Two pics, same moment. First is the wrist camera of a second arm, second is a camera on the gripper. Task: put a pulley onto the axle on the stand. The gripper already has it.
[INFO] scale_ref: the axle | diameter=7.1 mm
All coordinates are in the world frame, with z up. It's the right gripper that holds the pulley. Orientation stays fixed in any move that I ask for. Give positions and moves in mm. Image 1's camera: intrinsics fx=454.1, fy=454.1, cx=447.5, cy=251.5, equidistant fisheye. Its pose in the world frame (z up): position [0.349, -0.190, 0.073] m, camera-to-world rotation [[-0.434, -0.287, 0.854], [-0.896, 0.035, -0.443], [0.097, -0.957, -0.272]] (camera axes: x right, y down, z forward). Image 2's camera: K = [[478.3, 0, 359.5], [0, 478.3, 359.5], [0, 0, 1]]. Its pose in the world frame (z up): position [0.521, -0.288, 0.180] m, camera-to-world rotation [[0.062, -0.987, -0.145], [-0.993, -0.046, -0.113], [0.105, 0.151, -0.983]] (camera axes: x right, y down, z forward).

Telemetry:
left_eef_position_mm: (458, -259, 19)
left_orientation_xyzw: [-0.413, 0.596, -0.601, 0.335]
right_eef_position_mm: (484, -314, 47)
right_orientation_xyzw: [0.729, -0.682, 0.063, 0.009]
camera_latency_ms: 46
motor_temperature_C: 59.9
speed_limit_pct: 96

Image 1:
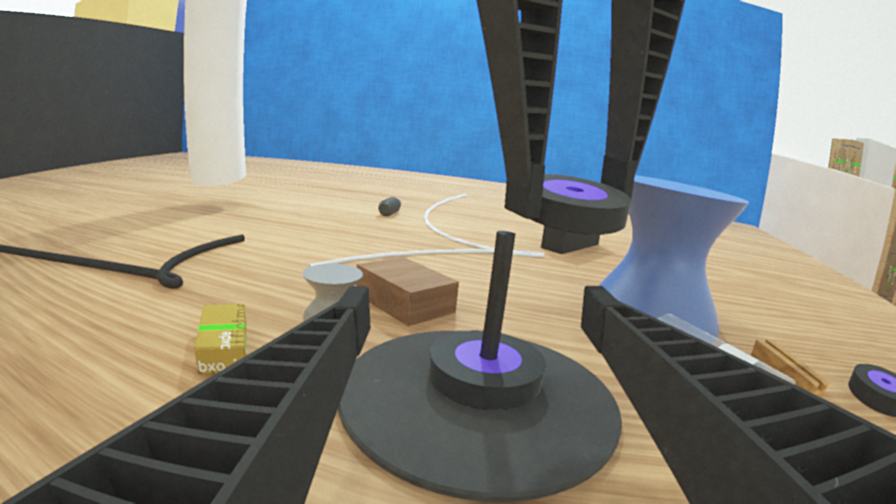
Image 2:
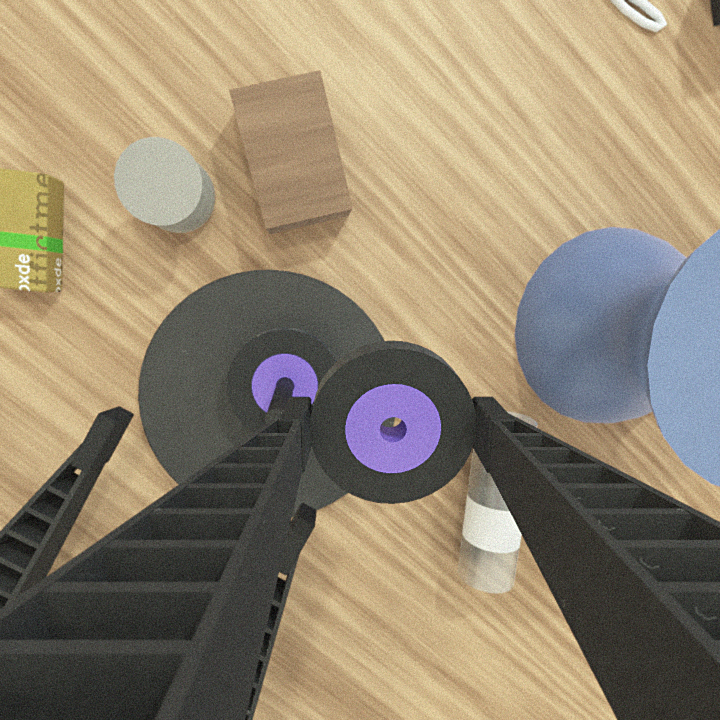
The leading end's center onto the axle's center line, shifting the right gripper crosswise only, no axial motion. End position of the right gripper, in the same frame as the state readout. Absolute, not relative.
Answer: (480, -280, 47)
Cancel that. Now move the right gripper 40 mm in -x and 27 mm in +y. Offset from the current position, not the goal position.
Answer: (-40, 27, 0)
